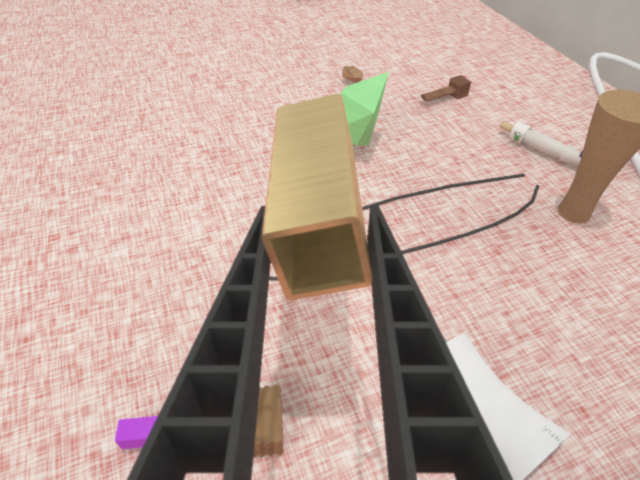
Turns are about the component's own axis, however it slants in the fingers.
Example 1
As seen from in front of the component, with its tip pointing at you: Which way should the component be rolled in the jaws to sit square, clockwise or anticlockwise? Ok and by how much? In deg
13° anticlockwise
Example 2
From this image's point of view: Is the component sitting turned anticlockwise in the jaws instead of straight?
yes
